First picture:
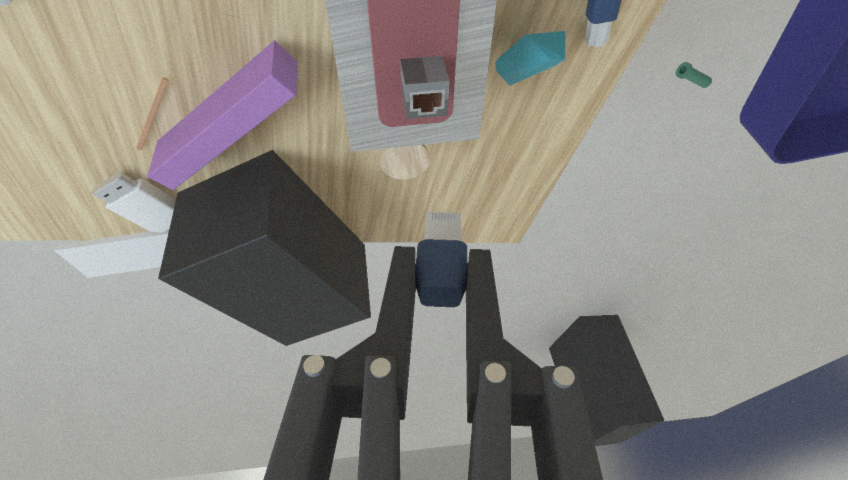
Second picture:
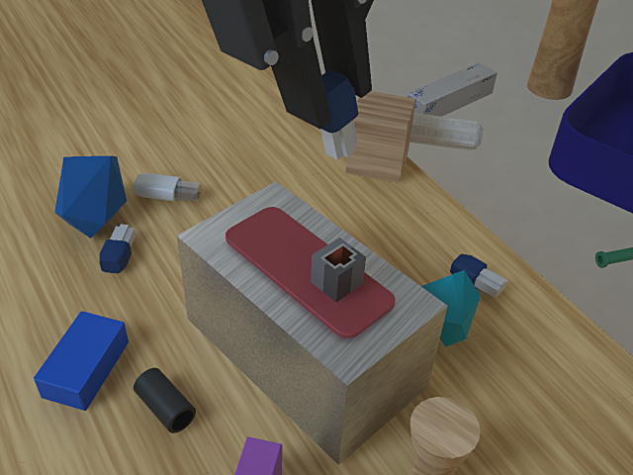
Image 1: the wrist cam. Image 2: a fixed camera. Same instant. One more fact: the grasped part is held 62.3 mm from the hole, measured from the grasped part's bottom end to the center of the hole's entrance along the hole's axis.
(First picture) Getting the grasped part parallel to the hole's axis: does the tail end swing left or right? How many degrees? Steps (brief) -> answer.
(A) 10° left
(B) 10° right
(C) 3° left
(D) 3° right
Tip at [443, 218]
30 mm back along its center line: [440, 291]
If it were straight, that would be at [460, 296]
The difference has a component of 17.8 px left
At about 3.39 px/mm, that's 17.8 / 3.39 = 5.3 mm
Its tail end leans asin(5.3 / 30) = 10° that way, so its tip points right
Final answer: B
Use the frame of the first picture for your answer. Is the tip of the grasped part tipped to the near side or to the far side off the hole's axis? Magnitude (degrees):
far side, 8°
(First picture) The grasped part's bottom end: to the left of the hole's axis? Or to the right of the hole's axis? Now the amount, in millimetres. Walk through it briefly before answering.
Tip at [443, 218], hole at [427, 100]
Gap along the axis ≈ 62.3 mm
Pushed straight in, it lands at [417, 103]
Its miss has a component of 9.8 px left
Scale that way ≈ 2.42 px/mm
Offset = 9.8 / 2.42 = 4.0 mm
Final answer: left, 4.0 mm
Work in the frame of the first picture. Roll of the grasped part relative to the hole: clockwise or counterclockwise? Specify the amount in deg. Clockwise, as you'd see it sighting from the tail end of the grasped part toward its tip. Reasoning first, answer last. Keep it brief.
Across its tip, its midline runs from [426, 218] to [460, 219]
Matched to the hole, that would run from [426, 218] to [460, 219]
So it's rolled about 0°
Final answer: 0°
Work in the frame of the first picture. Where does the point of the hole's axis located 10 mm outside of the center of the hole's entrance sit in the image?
[431, 116]
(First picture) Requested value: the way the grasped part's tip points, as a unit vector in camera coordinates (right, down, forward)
[0.05, -0.74, 0.68]
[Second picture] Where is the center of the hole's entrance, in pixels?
[339, 256]
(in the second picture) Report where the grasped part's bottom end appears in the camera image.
[342, 149]
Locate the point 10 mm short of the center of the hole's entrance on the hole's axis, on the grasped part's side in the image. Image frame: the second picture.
[340, 240]
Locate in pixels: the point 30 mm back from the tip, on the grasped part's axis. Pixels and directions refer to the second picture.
[329, 86]
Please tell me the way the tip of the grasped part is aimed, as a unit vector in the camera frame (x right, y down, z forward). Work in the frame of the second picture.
[0.18, 0.67, 0.72]
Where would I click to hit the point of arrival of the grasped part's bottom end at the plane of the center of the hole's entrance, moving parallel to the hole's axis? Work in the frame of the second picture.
[334, 261]
